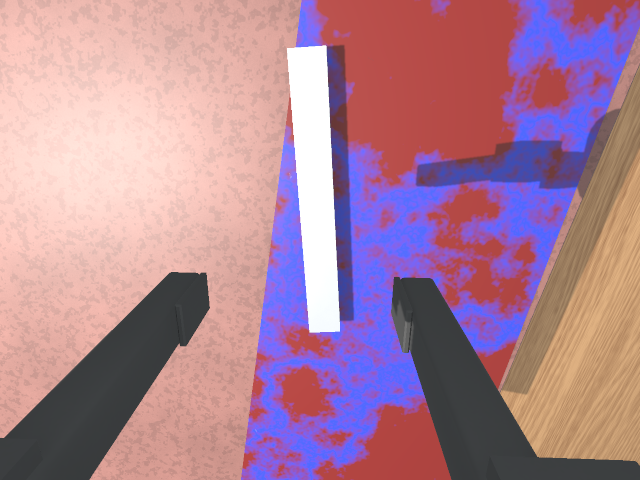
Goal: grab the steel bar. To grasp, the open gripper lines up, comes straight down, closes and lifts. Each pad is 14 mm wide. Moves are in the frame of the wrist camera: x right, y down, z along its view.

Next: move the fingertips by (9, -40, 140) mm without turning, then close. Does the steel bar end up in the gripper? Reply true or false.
true

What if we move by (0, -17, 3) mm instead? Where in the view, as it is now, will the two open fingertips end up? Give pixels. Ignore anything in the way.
(211, 242) and (390, 245)

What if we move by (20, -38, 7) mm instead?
(268, 183) and (442, 186)

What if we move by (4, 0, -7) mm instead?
(215, 293) and (409, 297)

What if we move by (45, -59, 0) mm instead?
(340, 120) and (525, 122)
